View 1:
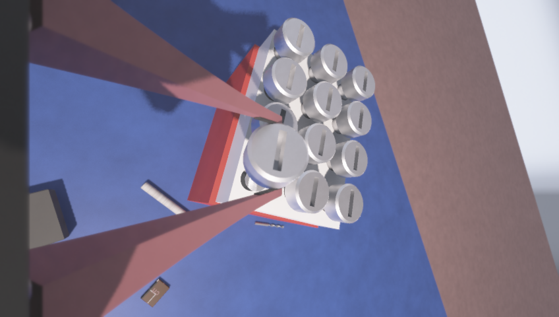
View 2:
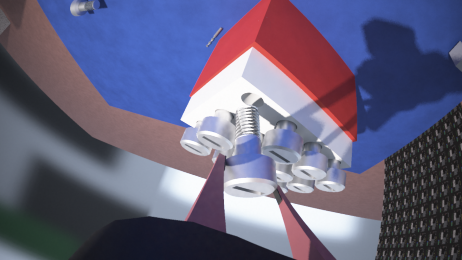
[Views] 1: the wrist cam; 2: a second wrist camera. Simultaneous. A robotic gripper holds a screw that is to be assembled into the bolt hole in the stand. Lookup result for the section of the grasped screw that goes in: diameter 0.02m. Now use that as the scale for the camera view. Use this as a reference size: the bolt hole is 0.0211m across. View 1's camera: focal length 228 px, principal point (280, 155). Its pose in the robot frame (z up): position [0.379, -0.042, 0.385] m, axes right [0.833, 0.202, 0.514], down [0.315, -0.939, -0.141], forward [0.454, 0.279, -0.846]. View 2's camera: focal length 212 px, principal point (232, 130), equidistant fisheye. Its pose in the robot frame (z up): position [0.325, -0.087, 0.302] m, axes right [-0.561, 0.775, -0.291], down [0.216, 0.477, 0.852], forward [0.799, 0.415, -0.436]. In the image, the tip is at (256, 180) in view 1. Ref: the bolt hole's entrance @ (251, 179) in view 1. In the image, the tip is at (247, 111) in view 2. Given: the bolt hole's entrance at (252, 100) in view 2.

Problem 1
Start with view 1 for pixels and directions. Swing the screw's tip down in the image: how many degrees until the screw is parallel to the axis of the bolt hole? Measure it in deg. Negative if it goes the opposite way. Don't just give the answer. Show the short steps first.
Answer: Tip at (256, 180)
50 mm back along its center line: (271, 160)
If it were straight, that would be at (288, 176)
The difference has a component of 17.8 px up in the image
At about 1.52 px/mm, that's 17.8 / 1.52 = 11.7 mm
Its back end leans asin(11.7 / 50) = 14° that way, so its tip points down in the image
Answer: -14

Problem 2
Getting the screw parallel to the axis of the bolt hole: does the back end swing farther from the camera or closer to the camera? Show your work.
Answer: Tip at (256, 180)
50 mm back along its center line: (271, 160)
If it were straight, that would be at (288, 176)
The difference has a component of 12.4 px closer to the camera
At about 1.3 px/mm, that's 12.4 / 1.3 = 9.5 mm
Its back end leans asin(9.5 / 50) = 11° that way, so its tip points farther from the camera
Answer: farther
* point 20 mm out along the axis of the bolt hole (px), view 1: (261, 177)
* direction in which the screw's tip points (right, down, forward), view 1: [-0.30, 0.35, 0.89]
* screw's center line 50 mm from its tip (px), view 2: (248, 166)
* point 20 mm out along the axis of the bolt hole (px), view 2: (246, 119)
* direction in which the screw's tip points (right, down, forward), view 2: [0.02, -0.82, 0.57]
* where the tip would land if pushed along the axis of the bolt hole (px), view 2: (251, 98)
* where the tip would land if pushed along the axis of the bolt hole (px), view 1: (249, 181)
